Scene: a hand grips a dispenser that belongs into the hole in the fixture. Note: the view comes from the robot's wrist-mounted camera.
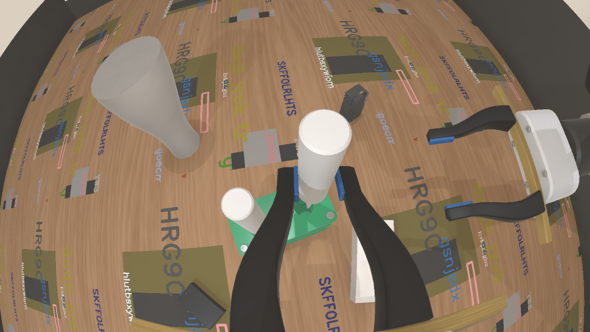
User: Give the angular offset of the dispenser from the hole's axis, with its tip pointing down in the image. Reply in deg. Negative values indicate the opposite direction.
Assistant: -0.1
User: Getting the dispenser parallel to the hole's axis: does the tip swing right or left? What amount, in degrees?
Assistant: 0.1° left
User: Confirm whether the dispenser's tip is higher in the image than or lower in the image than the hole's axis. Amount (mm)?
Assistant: 2 mm lower
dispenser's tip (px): [308, 207]
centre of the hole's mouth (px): [303, 205]
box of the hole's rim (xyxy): [293, 196, 313, 215]
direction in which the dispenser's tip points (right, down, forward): [0.00, 0.38, 0.93]
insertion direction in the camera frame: [0.00, 0.38, 0.93]
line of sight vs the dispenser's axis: 12.6°
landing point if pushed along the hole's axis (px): [308, 208]
